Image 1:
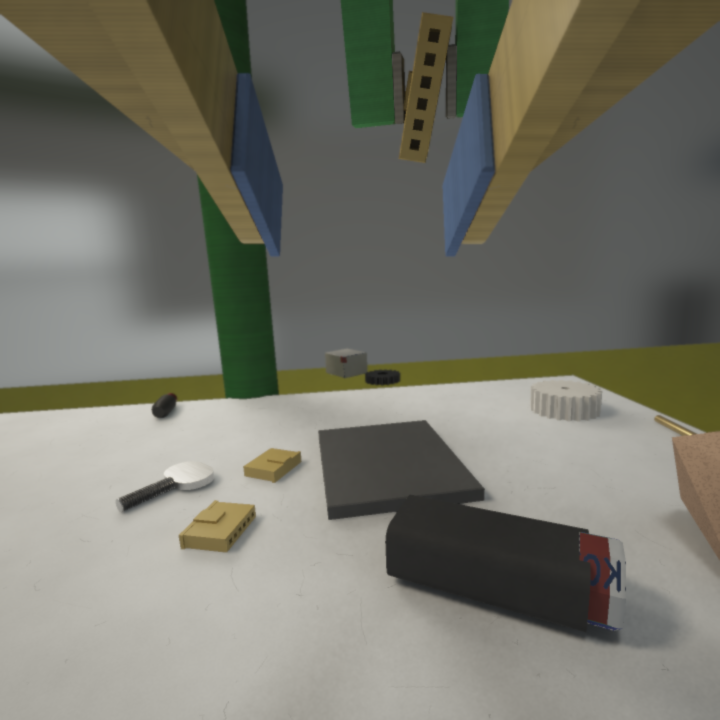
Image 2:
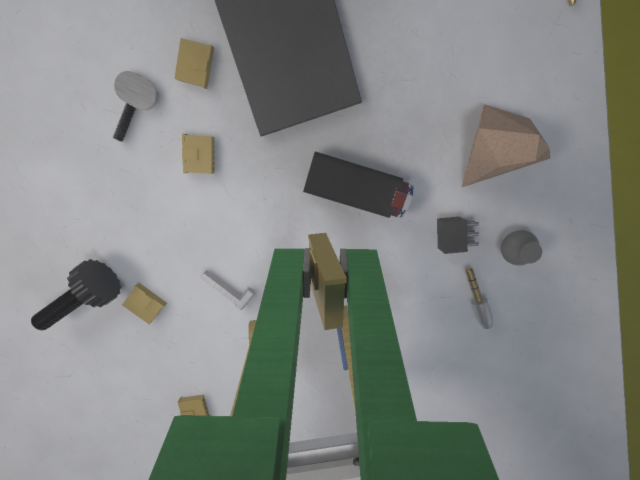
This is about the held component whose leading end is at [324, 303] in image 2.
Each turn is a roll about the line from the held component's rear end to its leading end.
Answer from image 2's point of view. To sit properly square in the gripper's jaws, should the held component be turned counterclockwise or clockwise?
clockwise

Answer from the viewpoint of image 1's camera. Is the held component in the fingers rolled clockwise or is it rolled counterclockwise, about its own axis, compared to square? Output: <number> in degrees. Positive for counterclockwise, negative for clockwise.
-13
